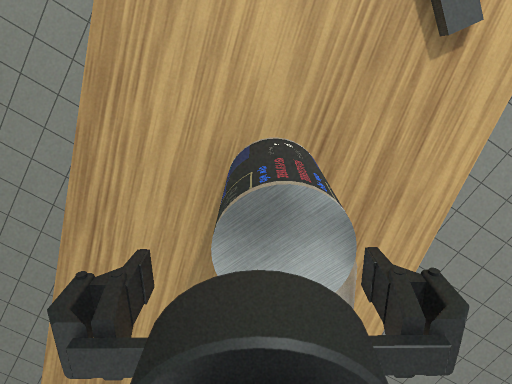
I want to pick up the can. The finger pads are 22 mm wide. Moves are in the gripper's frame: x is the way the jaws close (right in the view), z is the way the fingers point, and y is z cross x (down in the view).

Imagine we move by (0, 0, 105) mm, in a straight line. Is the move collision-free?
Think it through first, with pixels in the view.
Path of the gripper's tip: (257, 267) to (256, 194)
Height above the table: 113 mm to 7 mm
After 58 mm, the body of the gripper hits the can at (211, 254).
Answer: No
